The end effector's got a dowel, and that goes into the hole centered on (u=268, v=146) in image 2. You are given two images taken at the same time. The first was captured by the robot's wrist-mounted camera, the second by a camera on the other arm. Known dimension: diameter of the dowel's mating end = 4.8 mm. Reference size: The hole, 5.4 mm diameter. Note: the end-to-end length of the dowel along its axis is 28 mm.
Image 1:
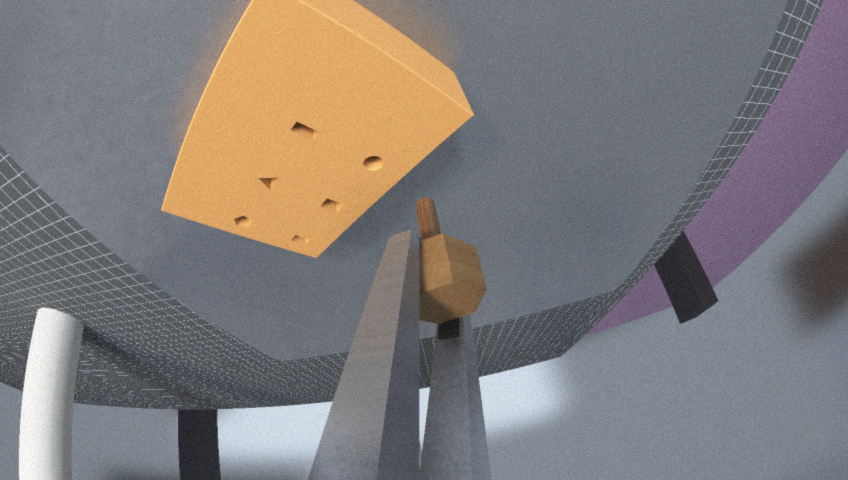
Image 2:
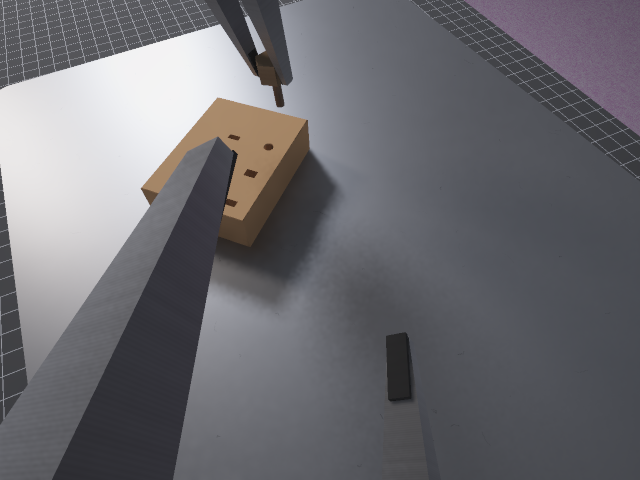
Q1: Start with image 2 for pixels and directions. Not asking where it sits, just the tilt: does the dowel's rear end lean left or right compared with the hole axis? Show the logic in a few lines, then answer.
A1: Tip at x=280, y=105
20 mm back along its center line: x=273, y=72
If it were straight, that would be at x=276, y=73
The difference has a component of 2.2 px left
At about 1.91 px/mm, that's 2.2 / 1.91 = 1.2 mm
Its rear end leans asin(1.2 / 20) = 3° that way, so its tip points right
Final answer: Left

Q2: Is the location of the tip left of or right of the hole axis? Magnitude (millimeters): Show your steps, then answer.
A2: Tip at x=280, y=105, hole at x=268, y=146
Gap along the axis ≈ 22.5 mm
Pushed straight in, it lands at x=284, y=135
Its miss has a component of 17.2 px right
Scale that way ≈ 1.68 px/mm
Offset = 17.2 / 1.68 = 10.2 mm
Final answer: Right, 10.2 mm

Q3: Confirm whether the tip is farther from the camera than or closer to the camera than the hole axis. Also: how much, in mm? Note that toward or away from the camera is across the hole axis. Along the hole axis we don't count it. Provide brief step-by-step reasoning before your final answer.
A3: Image 2: tip at x=280, y=105, hole at x=268, y=146
Image 1: tip at x=425, y=204, hole at x=373, y=163
Let g be the gap along the axis, d the offset away from image 2's camera, and s the offset to the right in image 2
s ≈ 10.2 mm
In image 2 it looks 21.6 mm out along the axis: 0.74 g + 0.68 d - 0.02 s = 21.6
In image 1 it looks 11.6 mm out along the axis: 0.7 g - 0.71 d + 0.13 s = 11.6
Solving: g = 22.4 mm, d = 7.6 mm
Final answer: Farther, 7.6 mm

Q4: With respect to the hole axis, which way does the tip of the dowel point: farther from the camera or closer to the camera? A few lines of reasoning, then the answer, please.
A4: If it were straight, the dowel would be seen about 52° from end-on
It's seen about 57° from end-on
Its rear end leans 57 - 52 = 5° farther from the camera, so its tip points closer to the camera
Final answer: Closer
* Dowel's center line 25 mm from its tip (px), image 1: x=441, y=291
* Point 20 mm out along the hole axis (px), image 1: x=379, y=216
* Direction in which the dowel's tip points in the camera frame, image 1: [-0.13, -0.78, 0.62]
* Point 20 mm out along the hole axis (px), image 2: x=264, y=119
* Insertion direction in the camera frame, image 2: [0.03, 0.57, 0.82]
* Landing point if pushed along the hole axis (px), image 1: x=411, y=144
